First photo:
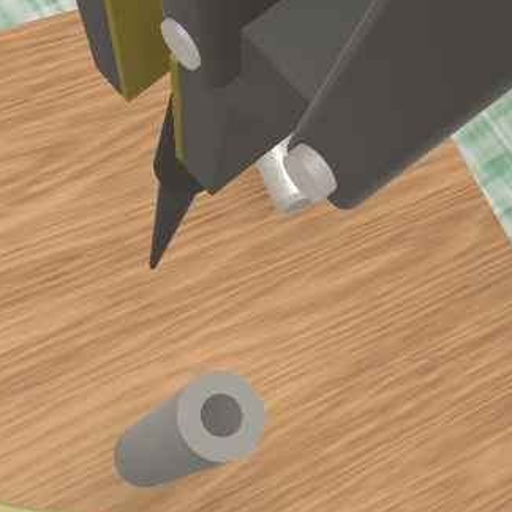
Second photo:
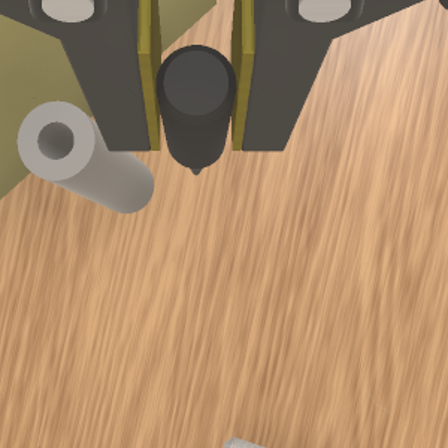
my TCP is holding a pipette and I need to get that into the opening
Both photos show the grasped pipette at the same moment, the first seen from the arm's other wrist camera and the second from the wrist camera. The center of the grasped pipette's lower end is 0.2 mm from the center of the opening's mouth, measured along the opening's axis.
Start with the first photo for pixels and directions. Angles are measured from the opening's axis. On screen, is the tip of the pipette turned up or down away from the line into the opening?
down
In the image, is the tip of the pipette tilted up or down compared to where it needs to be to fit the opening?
down
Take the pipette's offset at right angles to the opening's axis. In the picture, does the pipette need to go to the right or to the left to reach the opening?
It needs to go to the right.
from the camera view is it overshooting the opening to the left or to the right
to the left
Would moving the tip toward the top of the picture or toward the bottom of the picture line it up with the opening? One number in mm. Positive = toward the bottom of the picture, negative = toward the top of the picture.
+29
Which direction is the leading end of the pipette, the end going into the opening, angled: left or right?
right
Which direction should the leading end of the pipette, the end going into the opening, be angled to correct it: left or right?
left
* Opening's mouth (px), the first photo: [221, 415]
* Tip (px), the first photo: [152, 265]
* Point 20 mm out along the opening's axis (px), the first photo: [255, 397]
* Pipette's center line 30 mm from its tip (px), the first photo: [177, 189]
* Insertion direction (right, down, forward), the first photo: [-0.26, 0.30, 0.92]
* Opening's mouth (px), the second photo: [55, 140]
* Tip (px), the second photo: [196, 172]
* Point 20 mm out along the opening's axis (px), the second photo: [24, 120]
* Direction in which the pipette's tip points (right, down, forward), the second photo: [0.00, 0.01, 1.00]
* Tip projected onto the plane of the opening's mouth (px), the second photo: [196, 172]
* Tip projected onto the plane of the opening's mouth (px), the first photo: [152, 266]
